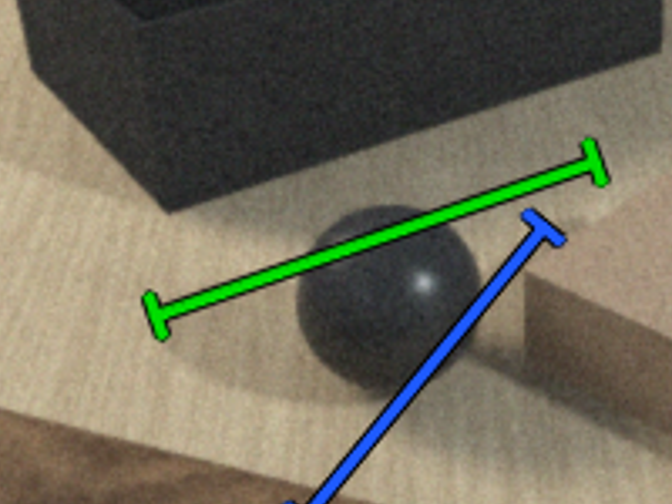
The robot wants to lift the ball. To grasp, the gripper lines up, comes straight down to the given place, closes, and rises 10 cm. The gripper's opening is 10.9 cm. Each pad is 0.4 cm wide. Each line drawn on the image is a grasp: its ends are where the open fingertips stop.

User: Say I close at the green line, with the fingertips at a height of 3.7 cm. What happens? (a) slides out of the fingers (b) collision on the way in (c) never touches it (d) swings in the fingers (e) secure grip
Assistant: a
